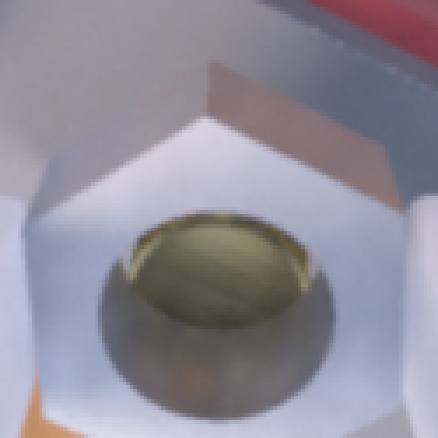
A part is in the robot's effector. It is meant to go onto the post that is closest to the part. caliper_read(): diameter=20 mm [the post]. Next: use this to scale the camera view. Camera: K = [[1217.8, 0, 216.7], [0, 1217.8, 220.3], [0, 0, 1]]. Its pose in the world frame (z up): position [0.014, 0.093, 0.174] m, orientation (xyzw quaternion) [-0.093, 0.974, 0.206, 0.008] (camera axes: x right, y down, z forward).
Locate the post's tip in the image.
[216, 305]
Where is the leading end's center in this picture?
[220, 239]
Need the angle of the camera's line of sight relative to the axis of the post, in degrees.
27.7
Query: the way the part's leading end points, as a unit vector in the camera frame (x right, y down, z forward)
[0.02, -0.40, 0.92]
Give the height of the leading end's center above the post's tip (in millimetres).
1.6
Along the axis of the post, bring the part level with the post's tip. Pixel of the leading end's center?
[221, 232]
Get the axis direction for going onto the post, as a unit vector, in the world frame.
[0.00, 0.00, -1.00]
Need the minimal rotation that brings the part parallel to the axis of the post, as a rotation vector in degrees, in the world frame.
[0, 2, 0]
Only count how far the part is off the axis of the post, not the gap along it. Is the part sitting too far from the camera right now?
No
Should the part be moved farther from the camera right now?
Yes
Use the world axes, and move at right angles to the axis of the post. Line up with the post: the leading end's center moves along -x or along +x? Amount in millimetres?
1.0 mm -x
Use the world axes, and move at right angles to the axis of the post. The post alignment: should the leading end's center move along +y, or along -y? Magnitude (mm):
8.2 mm +y
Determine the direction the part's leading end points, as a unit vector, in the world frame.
[0.03, 0.01, -1.00]
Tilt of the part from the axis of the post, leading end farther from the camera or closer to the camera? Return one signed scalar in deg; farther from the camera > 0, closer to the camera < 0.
0.2
